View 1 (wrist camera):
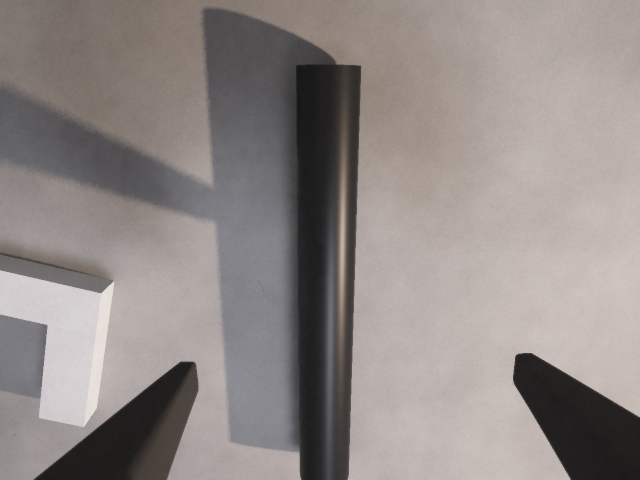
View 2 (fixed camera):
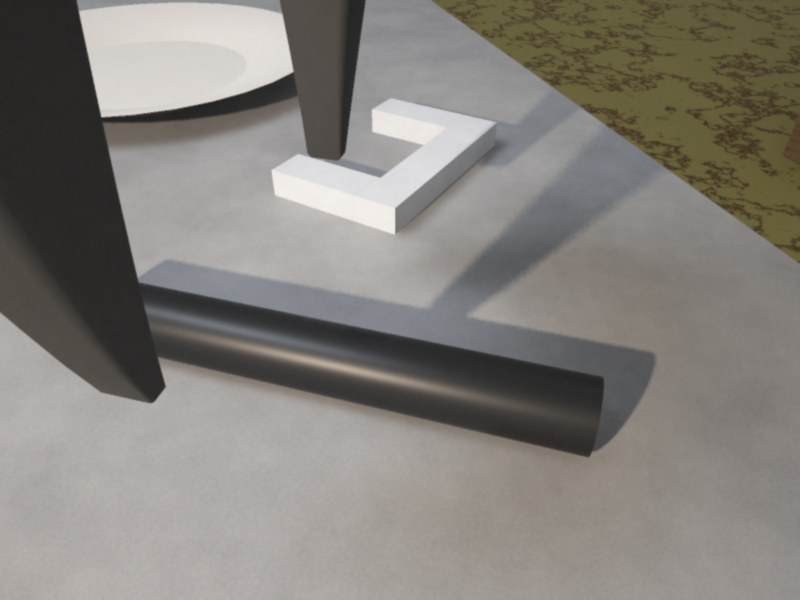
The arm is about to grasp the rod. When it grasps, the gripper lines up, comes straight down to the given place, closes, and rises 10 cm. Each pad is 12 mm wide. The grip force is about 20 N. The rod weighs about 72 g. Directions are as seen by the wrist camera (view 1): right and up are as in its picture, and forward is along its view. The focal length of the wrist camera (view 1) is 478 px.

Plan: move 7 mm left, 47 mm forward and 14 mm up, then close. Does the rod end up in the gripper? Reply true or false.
true

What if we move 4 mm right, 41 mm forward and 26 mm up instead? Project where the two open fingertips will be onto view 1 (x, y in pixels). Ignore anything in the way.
[231, 285] and [483, 279]

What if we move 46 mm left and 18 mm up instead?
[58, 320] and [374, 312]

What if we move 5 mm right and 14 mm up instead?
[213, 332] and [530, 324]

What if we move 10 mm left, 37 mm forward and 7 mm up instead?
[196, 332] and [453, 325]
